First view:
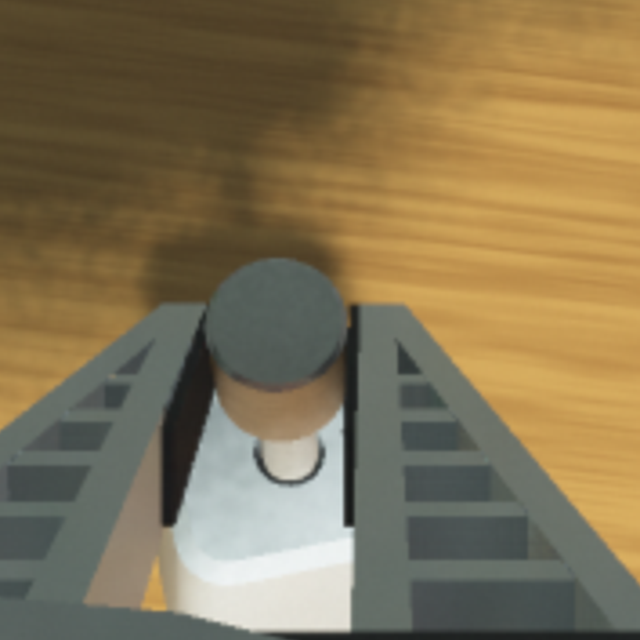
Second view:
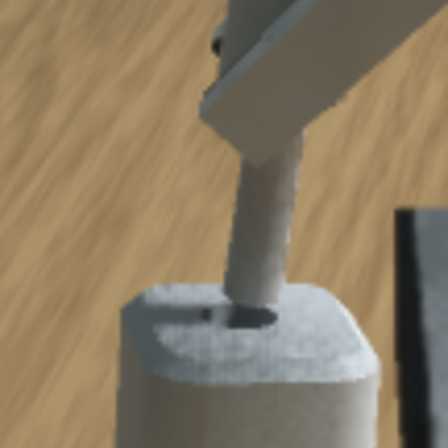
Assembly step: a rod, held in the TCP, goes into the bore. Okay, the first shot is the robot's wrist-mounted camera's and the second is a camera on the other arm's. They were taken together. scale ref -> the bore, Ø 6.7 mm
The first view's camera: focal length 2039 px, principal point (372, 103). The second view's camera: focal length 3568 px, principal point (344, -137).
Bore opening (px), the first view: (289, 452)
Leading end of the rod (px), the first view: (290, 453)
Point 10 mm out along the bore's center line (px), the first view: (294, 408)
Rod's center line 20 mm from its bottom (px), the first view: (281, 376)
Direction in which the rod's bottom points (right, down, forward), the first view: [0.00, 0.47, 0.88]
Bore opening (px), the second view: (239, 315)
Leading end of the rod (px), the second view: (251, 294)
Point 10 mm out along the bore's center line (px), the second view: (245, 206)
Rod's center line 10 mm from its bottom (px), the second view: (267, 189)
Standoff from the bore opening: 2.0 mm
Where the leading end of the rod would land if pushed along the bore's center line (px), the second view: (250, 316)
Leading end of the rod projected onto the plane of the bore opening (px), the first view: (289, 462)

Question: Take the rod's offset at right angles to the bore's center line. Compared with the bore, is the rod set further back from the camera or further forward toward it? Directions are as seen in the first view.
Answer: Further forward

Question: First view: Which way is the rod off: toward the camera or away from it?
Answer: Toward the camera, 1.0 mm.

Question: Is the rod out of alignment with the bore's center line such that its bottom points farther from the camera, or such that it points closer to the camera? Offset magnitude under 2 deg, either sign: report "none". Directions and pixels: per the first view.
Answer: Farther

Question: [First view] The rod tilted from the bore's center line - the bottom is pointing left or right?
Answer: Right

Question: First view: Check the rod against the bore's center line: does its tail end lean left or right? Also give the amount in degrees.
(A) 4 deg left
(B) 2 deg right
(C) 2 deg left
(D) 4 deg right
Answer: A

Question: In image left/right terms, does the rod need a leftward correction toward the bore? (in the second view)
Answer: Yes

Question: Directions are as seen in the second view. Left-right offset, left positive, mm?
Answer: -1.0 mm
